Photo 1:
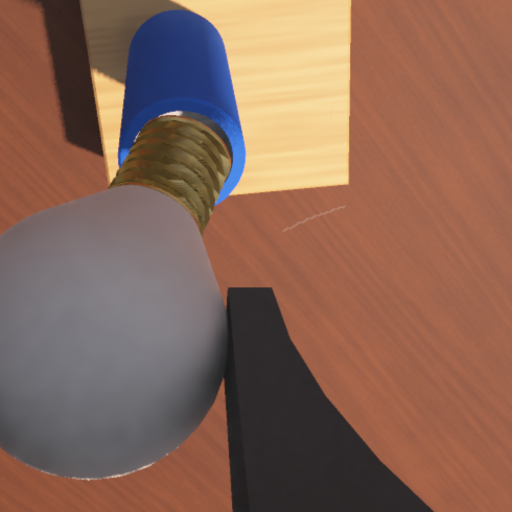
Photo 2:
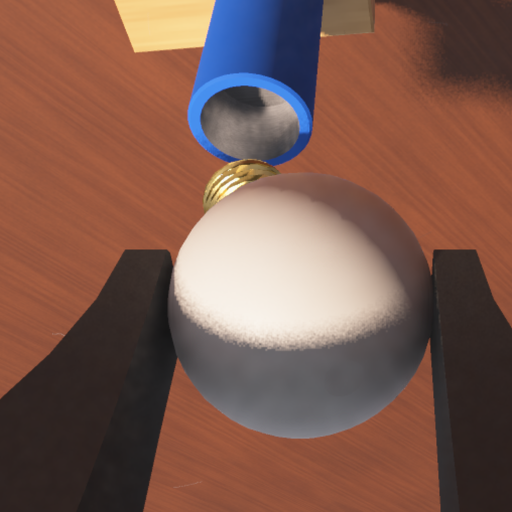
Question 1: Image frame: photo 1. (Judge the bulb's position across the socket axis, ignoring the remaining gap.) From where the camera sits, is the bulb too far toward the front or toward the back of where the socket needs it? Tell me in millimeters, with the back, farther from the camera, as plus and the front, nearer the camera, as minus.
-5.2 mm
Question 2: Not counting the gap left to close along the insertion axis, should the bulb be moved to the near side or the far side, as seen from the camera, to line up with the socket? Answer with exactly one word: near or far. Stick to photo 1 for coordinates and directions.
far
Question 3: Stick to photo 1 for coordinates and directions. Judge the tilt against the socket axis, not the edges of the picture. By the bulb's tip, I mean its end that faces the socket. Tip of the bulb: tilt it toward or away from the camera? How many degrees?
Away, 20°
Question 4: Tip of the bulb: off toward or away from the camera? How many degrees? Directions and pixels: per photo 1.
Toward, 20°
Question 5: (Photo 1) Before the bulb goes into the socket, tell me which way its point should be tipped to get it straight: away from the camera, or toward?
Away
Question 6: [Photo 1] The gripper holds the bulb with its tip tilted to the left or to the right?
The tip is tilted to the right.
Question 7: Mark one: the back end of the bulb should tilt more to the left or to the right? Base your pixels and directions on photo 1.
right
